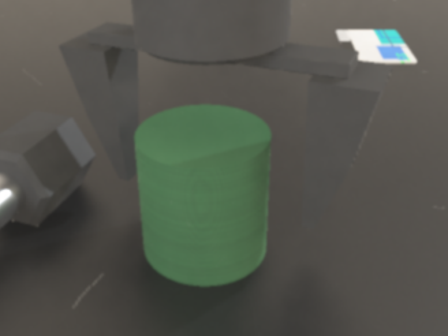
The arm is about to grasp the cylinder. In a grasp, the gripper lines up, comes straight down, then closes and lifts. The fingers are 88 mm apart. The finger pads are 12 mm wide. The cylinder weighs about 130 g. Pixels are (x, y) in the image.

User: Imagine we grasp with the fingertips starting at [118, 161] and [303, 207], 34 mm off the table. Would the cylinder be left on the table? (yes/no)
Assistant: no
